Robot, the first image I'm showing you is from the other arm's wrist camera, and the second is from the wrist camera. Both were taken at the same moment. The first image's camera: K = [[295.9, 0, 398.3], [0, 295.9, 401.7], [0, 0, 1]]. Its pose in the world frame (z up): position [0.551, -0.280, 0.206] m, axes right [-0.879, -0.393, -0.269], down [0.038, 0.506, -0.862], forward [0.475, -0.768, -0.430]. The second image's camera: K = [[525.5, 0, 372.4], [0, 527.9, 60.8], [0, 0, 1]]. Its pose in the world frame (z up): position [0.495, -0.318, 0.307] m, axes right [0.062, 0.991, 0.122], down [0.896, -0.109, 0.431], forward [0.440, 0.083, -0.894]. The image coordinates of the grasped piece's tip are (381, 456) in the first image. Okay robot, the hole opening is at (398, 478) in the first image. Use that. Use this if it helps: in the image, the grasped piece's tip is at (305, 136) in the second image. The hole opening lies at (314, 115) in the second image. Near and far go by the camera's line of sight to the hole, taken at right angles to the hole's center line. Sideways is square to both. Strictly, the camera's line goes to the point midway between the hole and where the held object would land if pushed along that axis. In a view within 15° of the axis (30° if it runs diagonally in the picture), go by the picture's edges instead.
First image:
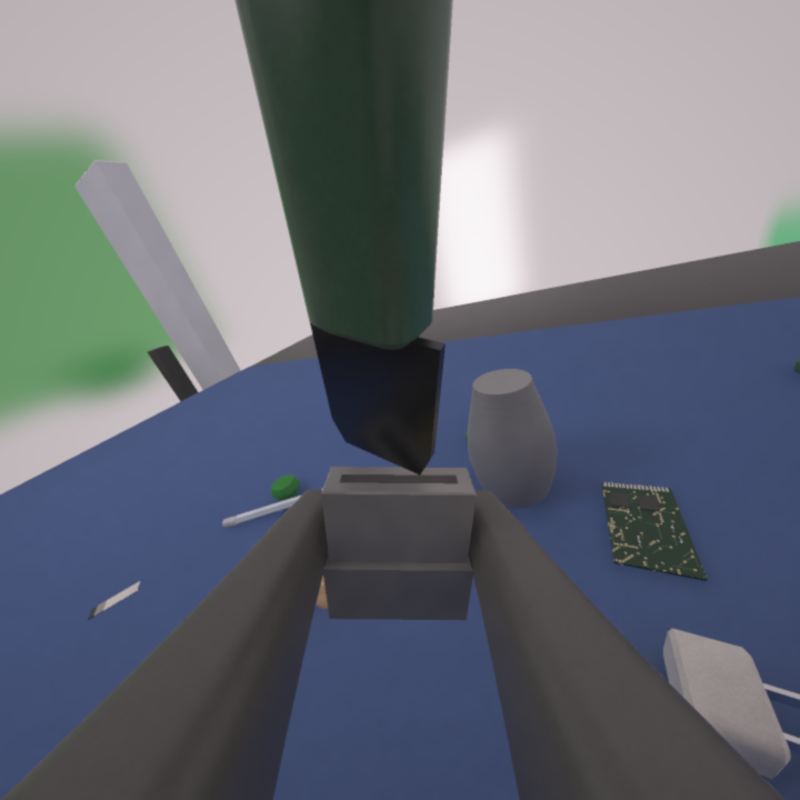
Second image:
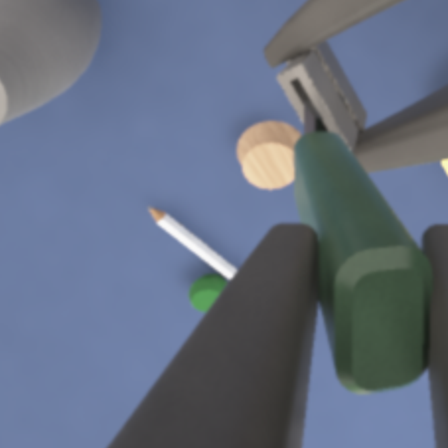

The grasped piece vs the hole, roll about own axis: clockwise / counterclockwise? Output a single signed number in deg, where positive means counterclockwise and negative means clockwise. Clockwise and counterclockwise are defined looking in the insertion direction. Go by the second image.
-29
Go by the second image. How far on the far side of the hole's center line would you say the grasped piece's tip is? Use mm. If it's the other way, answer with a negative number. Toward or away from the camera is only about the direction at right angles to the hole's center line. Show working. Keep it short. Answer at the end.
The second image: tip at (305, 136), hole at (314, 115)
The first image: tip at (381, 456), hole at (398, 478)
Let g be the gap along the axis, d the offset away from the second image's camera, and s the offset to the right in the second image
s ≈ 0.4 mm
In the second image it looks 7.3 mm out along the axis: 0.36 g + 0.93 d = 7.3
In the first image it looks 5.3 mm out along the axis: 0.79 g + 0.5 d - 0.36 s = 5.3
Solving: g = 2.5 mm, d = 6.9 mm
Answer: 6.9
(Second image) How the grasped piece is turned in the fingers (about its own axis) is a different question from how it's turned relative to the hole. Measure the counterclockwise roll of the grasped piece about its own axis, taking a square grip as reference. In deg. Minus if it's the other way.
0
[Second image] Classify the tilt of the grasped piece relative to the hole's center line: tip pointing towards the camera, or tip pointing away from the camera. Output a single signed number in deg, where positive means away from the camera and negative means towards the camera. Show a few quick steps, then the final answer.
Tip at (305, 136)
50 mm back along its center line: (327, 187)
If it were straight, that would be at (266, 216)
The difference has a component of 46.9 px towards the camera
At about 3.95 px/mm, that's 46.9 / 3.95 = 11.9 mm
Its back end leans asin(11.9 / 50) = 14° that way, so its tip points away from the camera
Answer: 14
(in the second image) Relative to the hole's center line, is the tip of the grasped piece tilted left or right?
left
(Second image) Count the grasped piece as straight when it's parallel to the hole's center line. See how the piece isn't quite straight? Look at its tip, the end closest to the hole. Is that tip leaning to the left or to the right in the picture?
Left
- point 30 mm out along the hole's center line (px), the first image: (399, 352)
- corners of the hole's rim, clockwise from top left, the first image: (341, 474), (456, 475), (458, 483), (339, 482)
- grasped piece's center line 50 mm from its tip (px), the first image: (362, 223)
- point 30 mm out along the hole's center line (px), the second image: (296, 152)
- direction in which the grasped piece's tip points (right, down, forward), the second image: [-0.23, -0.10, 0.97]
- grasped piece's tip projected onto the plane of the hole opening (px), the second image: (306, 133)
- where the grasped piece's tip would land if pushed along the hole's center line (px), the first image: (382, 465)
